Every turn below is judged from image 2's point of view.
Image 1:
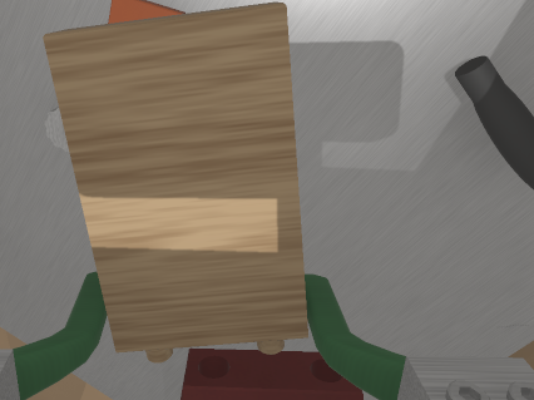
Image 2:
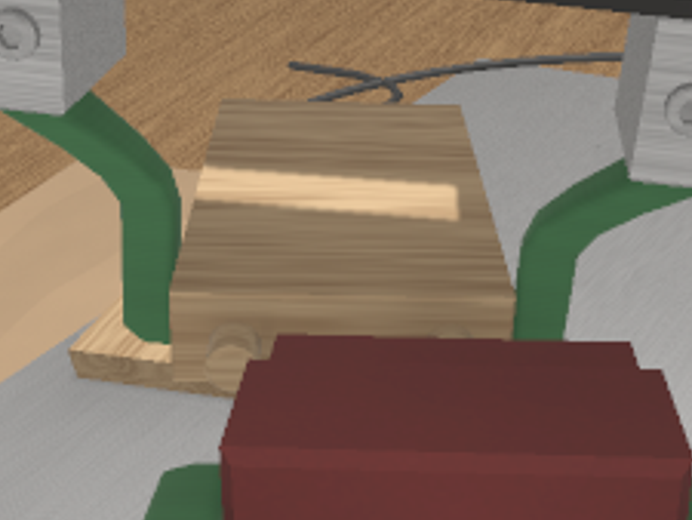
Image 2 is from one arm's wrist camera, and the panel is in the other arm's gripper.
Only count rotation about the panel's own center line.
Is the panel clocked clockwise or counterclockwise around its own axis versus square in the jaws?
Counterclockwise
